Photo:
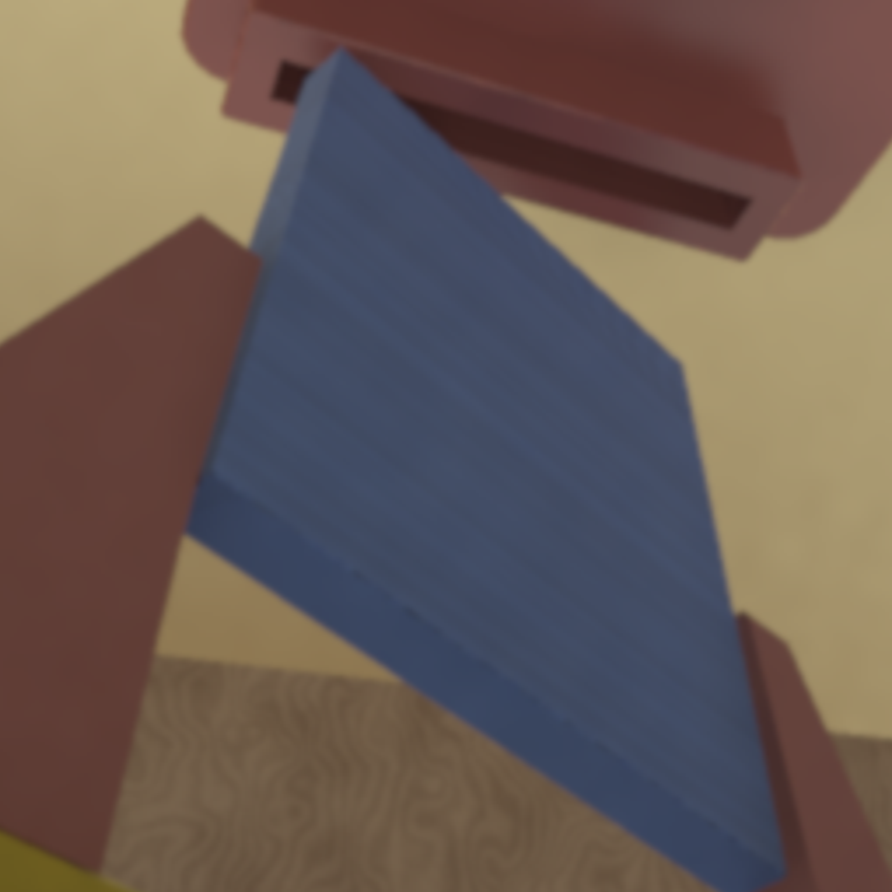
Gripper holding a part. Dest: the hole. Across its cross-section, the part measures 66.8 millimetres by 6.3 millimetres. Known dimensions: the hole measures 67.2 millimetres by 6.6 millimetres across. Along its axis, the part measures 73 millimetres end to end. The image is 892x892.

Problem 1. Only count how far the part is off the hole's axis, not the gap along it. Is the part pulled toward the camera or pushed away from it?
pushed

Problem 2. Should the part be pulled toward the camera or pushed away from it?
pulled

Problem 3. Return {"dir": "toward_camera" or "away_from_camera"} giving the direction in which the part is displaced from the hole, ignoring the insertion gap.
{"dir": "away_from_camera"}

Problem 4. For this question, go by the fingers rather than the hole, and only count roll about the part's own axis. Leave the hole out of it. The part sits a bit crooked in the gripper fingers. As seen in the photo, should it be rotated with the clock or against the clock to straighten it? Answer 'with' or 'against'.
against

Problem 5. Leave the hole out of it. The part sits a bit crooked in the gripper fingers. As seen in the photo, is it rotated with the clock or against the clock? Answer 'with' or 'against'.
with

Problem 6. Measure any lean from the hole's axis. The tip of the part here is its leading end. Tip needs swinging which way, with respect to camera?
Toward the camera.

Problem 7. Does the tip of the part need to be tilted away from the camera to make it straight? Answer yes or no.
no

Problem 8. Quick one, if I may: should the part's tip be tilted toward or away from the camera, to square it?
Toward

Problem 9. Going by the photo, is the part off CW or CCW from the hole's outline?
It's off 26° CW.

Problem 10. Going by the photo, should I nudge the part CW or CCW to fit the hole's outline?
Nudge it 26° CCW.

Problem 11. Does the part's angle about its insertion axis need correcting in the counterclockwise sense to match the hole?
Yes.

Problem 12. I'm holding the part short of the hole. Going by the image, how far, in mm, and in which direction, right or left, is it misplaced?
2 mm, left
